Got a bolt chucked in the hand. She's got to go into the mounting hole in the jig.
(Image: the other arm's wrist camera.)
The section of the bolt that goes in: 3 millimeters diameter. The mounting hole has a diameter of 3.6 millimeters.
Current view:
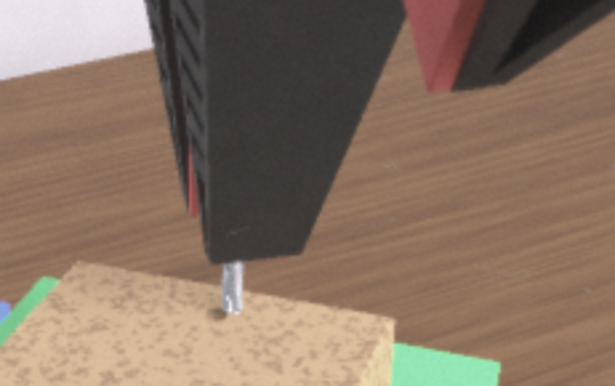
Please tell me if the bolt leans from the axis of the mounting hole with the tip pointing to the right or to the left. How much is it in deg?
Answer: left, 1 degree
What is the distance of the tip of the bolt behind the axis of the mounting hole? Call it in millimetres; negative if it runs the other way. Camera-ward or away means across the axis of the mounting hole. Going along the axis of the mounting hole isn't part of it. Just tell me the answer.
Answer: +1.5
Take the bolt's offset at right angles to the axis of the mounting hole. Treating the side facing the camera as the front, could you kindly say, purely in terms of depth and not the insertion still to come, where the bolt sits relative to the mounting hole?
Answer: Behind it
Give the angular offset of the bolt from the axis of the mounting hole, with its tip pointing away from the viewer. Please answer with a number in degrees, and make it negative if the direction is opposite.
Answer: +3
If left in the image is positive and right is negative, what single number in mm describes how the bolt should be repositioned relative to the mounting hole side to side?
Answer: +2.5 mm
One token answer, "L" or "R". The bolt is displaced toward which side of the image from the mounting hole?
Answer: R
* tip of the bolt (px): (232, 308)
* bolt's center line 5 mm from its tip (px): (232, 280)
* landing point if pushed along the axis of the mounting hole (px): (232, 309)
